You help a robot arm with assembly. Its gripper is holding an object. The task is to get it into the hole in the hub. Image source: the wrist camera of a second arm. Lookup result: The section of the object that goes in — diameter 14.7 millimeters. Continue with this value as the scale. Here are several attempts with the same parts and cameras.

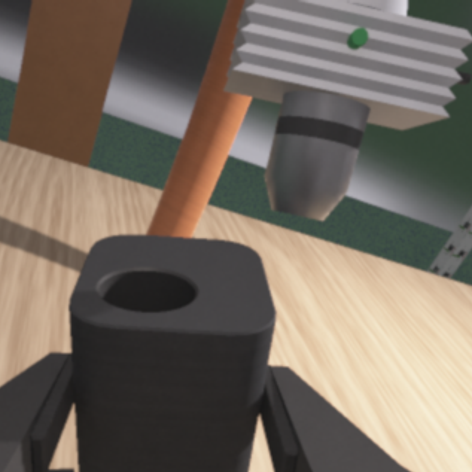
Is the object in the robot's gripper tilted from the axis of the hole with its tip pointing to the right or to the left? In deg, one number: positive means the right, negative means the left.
-6
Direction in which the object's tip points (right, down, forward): [-0.20, 0.94, 0.30]

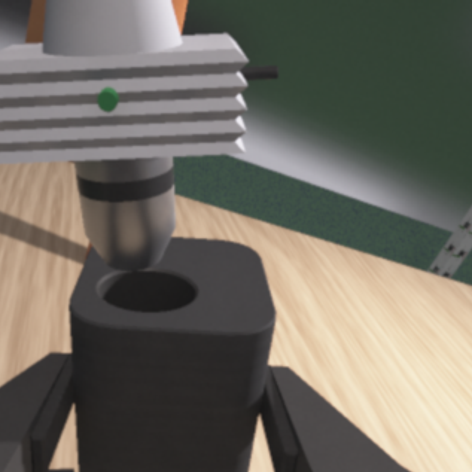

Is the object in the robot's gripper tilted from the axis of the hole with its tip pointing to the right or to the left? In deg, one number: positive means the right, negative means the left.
6
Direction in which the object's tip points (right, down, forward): [0.05, 0.81, 0.59]

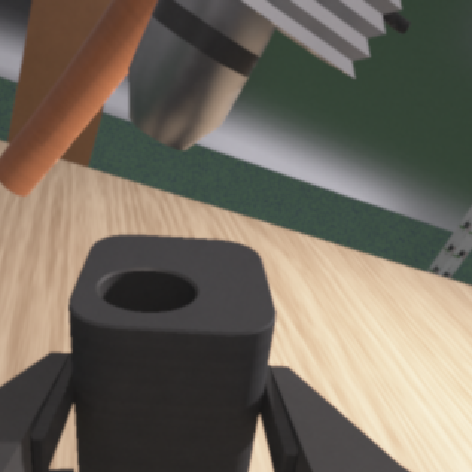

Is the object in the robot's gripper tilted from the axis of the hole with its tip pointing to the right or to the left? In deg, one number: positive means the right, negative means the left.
-26
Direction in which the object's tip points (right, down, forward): [-0.48, 0.71, 0.51]
